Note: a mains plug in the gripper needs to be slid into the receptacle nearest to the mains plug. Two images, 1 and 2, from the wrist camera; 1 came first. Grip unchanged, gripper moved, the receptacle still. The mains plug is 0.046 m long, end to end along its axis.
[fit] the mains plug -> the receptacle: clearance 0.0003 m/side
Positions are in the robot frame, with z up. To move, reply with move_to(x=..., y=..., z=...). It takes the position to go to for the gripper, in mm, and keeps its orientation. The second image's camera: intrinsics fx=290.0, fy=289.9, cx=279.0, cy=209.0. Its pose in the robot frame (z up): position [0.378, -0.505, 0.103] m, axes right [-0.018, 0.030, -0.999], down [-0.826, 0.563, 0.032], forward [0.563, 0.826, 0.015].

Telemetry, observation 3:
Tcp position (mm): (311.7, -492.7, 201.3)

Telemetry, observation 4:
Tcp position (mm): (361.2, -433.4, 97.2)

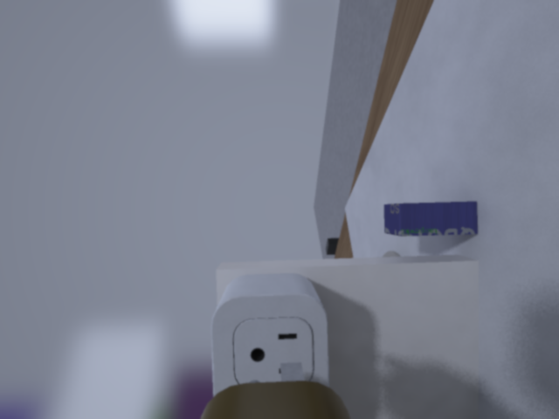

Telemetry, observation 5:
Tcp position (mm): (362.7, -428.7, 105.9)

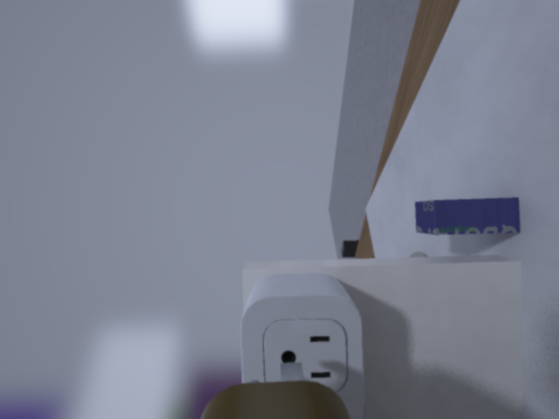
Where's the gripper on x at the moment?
362.7
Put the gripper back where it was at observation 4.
move_to(x=361.2, y=-433.4, z=97.2)
